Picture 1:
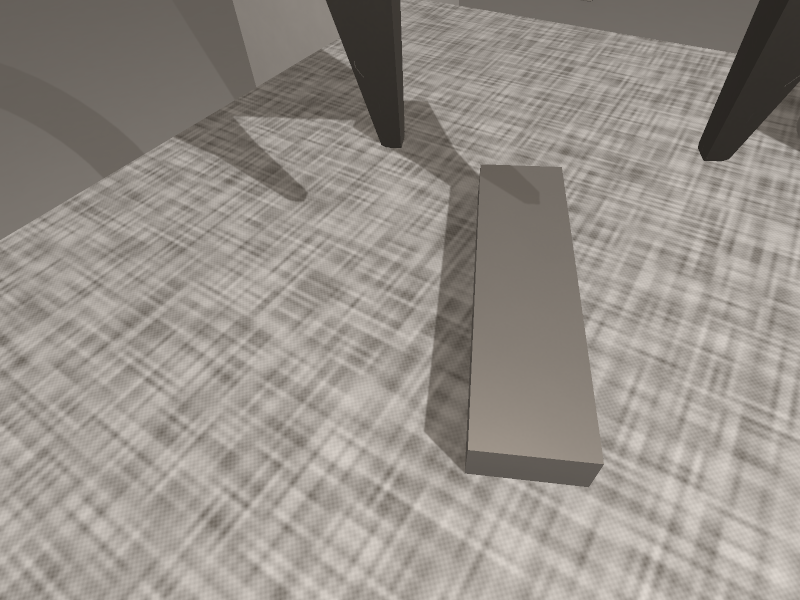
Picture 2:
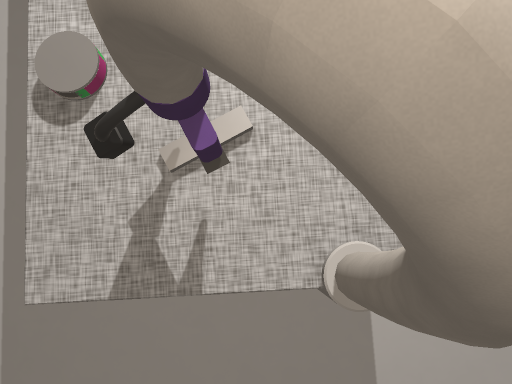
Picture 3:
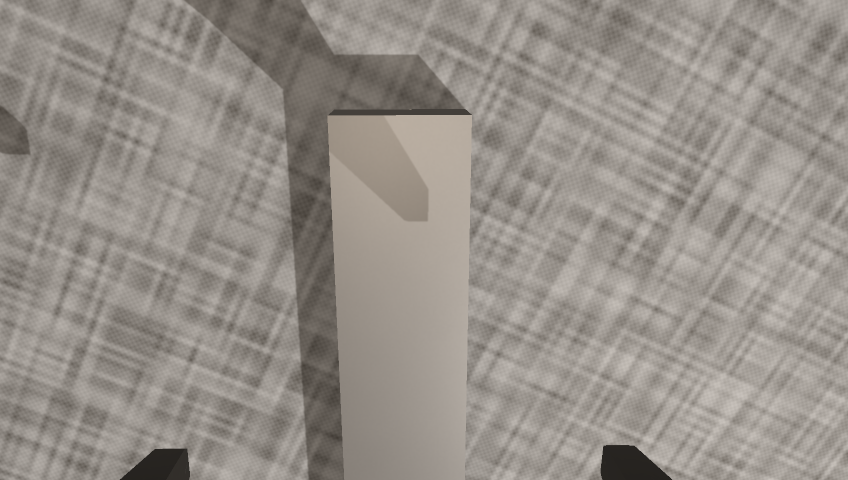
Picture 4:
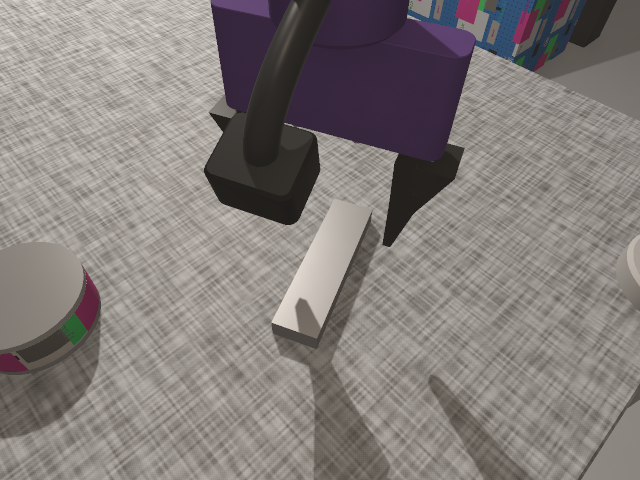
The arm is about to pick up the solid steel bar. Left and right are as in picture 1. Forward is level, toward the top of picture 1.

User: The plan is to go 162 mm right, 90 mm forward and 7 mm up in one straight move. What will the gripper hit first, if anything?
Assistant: Nothing
